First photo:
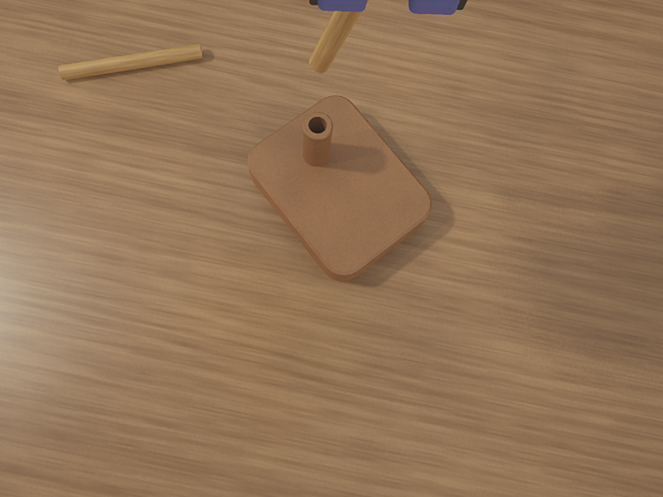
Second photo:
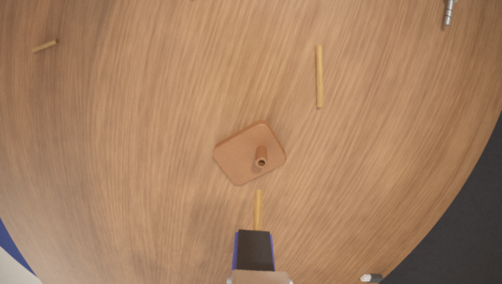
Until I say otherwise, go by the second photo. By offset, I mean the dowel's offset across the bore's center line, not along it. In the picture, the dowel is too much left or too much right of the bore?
Too much left
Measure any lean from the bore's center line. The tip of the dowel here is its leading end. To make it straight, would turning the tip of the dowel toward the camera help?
No
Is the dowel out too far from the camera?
No
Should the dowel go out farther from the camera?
Yes
